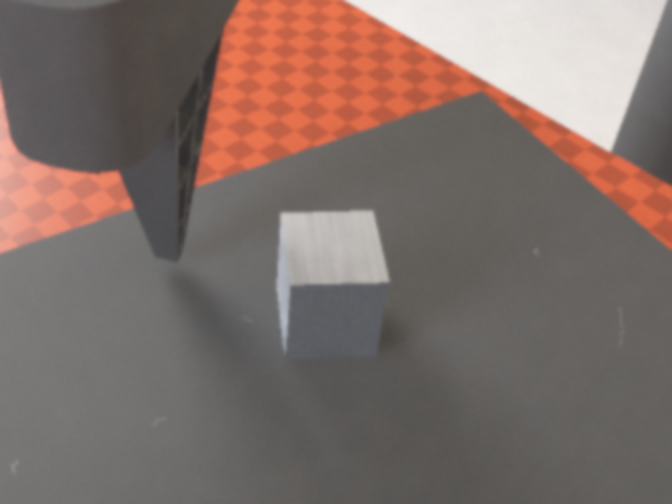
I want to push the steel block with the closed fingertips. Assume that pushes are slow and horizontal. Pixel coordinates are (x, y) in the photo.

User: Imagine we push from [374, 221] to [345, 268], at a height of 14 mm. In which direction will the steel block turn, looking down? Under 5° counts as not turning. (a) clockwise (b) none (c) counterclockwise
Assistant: a
